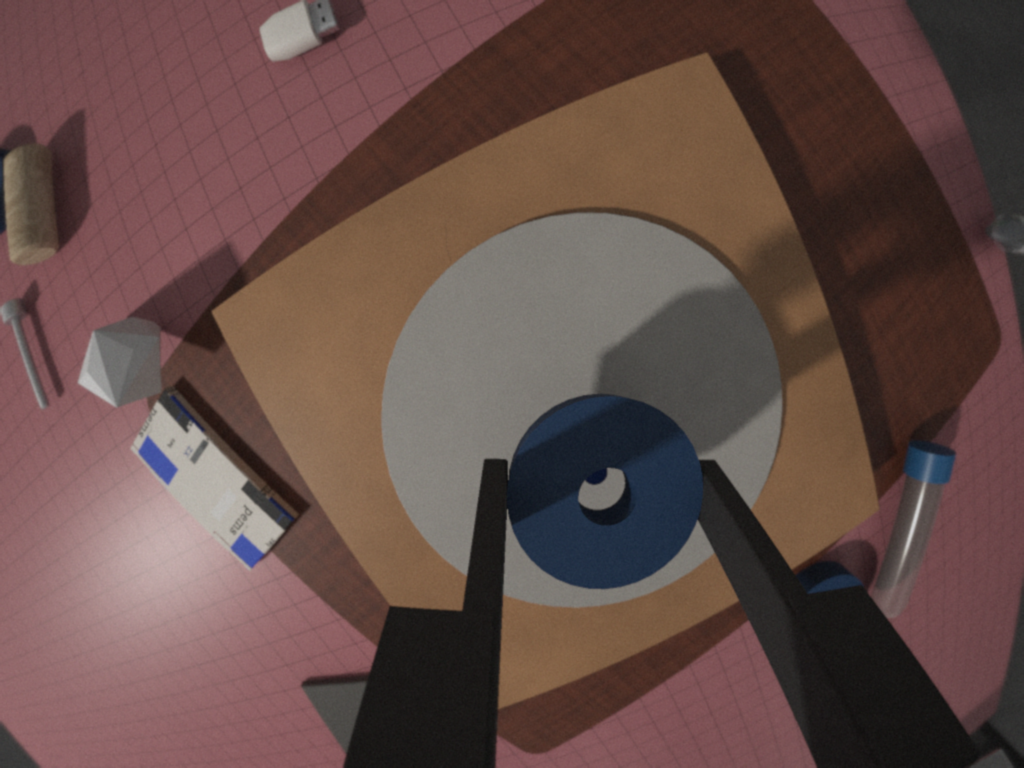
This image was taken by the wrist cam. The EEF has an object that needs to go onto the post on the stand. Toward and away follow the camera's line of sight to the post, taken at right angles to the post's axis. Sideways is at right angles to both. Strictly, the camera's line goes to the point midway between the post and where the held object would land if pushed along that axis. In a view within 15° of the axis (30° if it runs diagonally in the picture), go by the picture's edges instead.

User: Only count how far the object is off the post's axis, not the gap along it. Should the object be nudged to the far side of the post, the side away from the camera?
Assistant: No

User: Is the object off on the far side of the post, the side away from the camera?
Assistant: Yes

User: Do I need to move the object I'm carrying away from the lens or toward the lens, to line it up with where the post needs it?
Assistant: I need to move it toward the lens.

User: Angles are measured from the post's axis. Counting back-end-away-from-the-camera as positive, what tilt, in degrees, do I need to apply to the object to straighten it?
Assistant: 8.8 degrees
